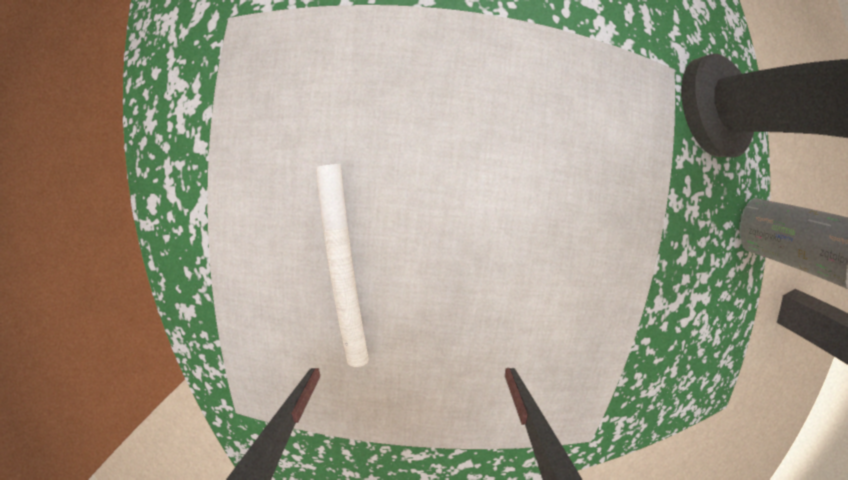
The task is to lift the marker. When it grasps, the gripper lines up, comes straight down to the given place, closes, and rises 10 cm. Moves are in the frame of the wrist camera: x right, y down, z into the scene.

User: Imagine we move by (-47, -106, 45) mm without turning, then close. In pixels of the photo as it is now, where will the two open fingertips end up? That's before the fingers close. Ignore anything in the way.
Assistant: (273, 189) and (417, 182)

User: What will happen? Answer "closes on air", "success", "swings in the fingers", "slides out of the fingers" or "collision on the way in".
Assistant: success

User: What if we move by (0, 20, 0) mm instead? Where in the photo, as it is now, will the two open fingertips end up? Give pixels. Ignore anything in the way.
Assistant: (323, 404) and (502, 404)

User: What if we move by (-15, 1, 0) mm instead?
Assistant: (294, 371) and (476, 375)

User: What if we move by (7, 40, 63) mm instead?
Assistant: (358, 388) and (490, 387)

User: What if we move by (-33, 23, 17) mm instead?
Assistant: (282, 390) and (440, 398)
